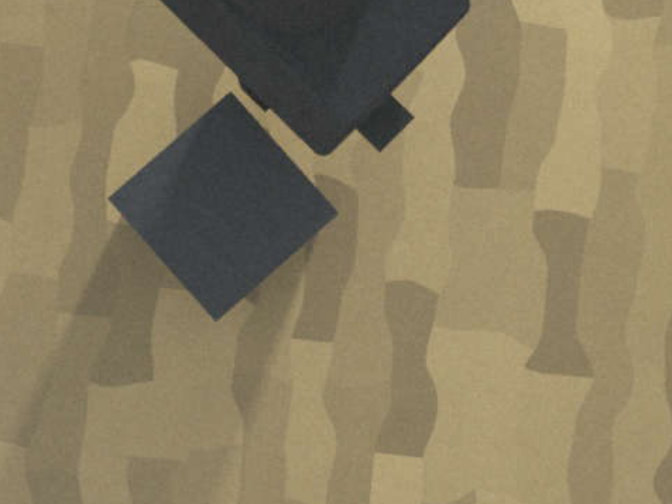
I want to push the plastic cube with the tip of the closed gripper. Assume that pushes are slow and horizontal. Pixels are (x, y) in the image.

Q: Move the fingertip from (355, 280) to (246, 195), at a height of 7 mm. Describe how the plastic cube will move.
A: It slides, and turns counterclockwise by about 20° (seen from above).
